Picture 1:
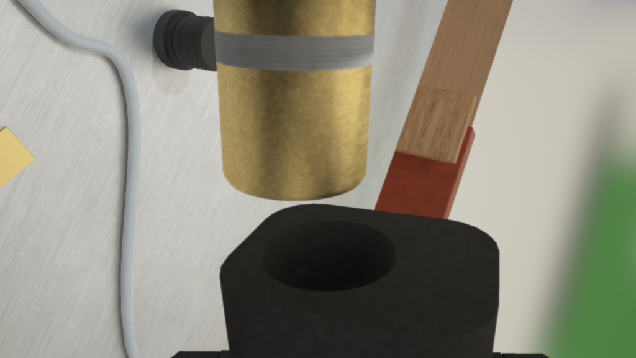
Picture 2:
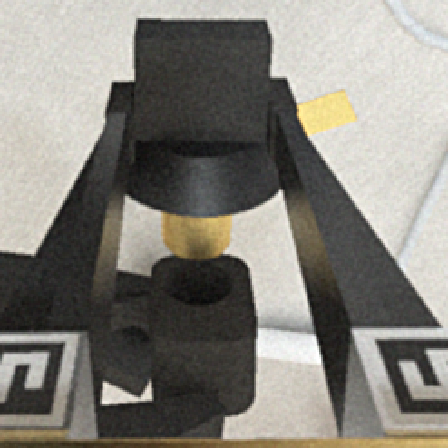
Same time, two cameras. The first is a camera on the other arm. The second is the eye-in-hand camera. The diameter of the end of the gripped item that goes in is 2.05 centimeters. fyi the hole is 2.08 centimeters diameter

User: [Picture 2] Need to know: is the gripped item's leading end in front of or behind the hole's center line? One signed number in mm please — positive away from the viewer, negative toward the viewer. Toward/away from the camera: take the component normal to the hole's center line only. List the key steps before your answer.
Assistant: Picture 2: tip at (196, 238), hole at (198, 282)
Picture 1: tip at (295, 174), hole at (328, 251)
Let g be the gap along the axis, d the offset away from picture 2's camera, and s the offset to the right in picture 2
s ≈ -0.4 mm
In picture 2 it looks 12.5 mm out along the axis: 0.78 g + 0.62 d = 12.5
In picture 1 it looks -4.5 mm across the axis (right is positive): -0.94 d + 0.35 s = -4.5
Solving: g = 12.3 mm, d = 4.6 mm
Final answer: 4.6
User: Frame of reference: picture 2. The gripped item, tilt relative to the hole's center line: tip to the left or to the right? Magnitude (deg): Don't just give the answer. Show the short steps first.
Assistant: Tip at (196, 238)
50 mm back along its center line: (200, 86)
If it were straight, that would be at (193, 83)
The difference has a component of 6.9 px to the right
At about 3.74 px/mm, that's 6.9 / 3.74 = 1.8 mm
Its rear end leans asin(1.8 / 50) = 2° that way, so its tip points to the left
Final answer: left, 2°
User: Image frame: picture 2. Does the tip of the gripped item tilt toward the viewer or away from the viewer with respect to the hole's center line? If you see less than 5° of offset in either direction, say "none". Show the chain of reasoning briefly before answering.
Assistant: If it were straight, the gripped item would be seen about 55° from end-on
It's seen about 53° from end-on
Its rear end leans 55 - 53 = 2° toward the viewer, so its tip points away from the viewer
Final answer: none
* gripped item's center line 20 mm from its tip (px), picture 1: (295, 30)
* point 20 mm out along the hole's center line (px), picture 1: (324, 124)
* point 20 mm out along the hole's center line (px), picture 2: (197, 225)
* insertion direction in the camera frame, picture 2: [0.03, 0.92, 0.40]
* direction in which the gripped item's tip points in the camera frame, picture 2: [0.00, 0.90, 0.43]
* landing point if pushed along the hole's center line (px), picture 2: (196, 272)
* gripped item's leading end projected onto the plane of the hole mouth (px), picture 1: (299, 247)
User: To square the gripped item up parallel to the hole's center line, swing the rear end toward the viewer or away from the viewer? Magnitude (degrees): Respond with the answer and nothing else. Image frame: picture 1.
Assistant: toward, 1°
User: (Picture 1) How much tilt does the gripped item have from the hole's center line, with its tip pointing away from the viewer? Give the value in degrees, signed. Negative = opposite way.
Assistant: -1
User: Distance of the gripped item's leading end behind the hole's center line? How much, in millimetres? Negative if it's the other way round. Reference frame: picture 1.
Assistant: 1.4
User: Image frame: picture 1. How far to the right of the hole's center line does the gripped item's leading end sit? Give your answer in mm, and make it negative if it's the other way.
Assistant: -4.5
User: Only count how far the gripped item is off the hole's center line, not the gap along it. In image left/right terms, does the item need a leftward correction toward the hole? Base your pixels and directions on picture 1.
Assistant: No
